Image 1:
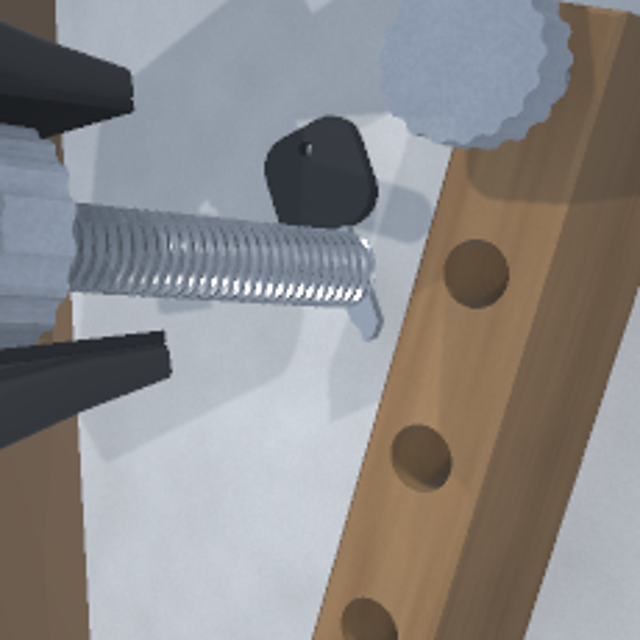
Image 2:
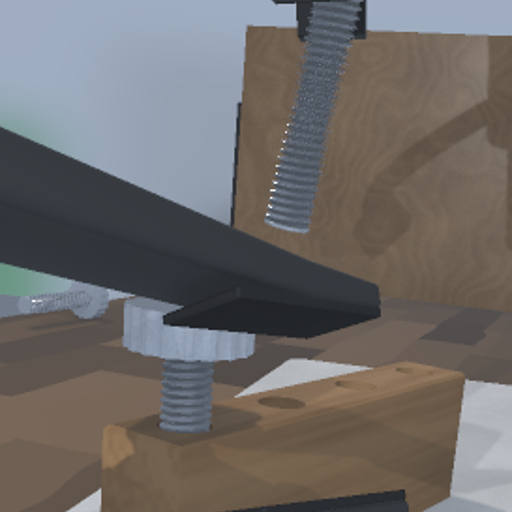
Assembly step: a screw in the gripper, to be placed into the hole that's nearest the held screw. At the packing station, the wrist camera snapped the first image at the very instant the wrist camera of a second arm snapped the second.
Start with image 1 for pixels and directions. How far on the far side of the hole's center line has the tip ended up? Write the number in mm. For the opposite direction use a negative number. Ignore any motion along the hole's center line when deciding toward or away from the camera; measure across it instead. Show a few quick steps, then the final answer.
Image 1: tip at (348, 269), hole at (475, 273)
Image 2: tip at (286, 227), hole at (281, 402)
Let g be the gap along the axis, d the offset away from image 1's camera, and s the offset downward in image 1
s ≈ -0.4 mm
In image 1 it looks 18.3 mm out along the axis: 0.45 g + 0.89 d = 18.3
In image 2 it looks 44.0 mm out along the axis: 0.97 g - 0.08 d + 0.22 s = 44.0
Solving: g = 45.3 mm, d = -2.3 mm
Final answer: -2.3

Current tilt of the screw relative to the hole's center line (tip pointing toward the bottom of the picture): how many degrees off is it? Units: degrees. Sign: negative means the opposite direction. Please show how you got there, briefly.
Tip at (348, 269)
50 mm back along its center line: (78, 247)
If it were straight, that would be at (121, 266)
The difference has a component of 19.2 px toward the top of the picture
At about 7.91 px/mm, that's 19.2 / 7.91 = 2.4 mm
Its back end leans asin(2.4 / 50) = 3° that way, so its tip points toward the bottom of the picture
Final answer: 3

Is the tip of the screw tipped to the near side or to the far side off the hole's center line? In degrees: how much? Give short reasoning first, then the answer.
Tip at (348, 269)
50 mm back along its center line: (78, 247)
If it were straight, that would be at (121, 266)
The difference has a component of 48.1 px to the far side
At about 5.57 px/mm, that's 48.1 / 5.57 = 8.6 mm
Its back end leans asin(8.6 / 50) = 10° that way, so its tip points to the near side
Final answer: near side, 10°
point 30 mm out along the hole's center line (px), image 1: (387, 272)
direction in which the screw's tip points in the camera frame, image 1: [0.84, 0.08, 0.54]
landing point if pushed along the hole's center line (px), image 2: (272, 401)
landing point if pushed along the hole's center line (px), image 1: (488, 271)

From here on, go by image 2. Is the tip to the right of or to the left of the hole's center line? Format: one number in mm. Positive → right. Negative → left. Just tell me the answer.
-2.4
